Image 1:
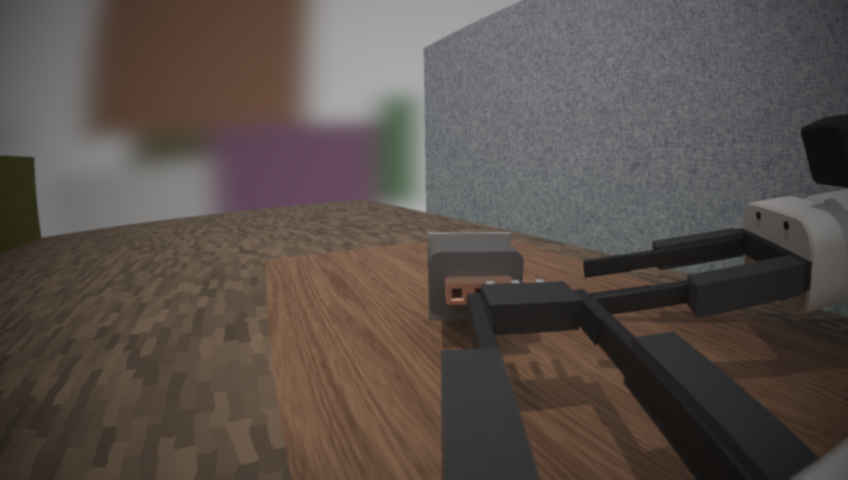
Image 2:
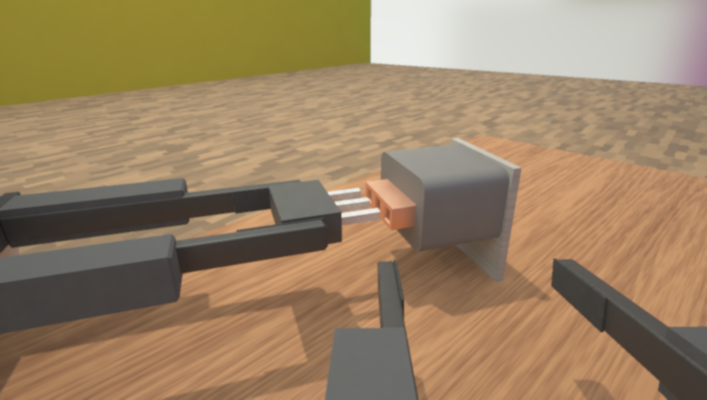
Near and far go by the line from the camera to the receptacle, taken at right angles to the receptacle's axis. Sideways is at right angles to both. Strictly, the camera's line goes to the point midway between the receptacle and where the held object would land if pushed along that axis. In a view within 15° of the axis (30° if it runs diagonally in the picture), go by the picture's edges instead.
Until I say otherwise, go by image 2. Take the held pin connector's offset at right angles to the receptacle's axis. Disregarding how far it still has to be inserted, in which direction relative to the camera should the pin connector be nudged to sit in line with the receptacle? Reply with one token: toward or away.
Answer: away
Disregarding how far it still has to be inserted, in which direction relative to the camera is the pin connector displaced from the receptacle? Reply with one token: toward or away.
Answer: toward
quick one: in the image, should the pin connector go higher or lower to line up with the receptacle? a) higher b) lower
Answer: b
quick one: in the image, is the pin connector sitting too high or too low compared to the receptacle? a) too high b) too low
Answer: a
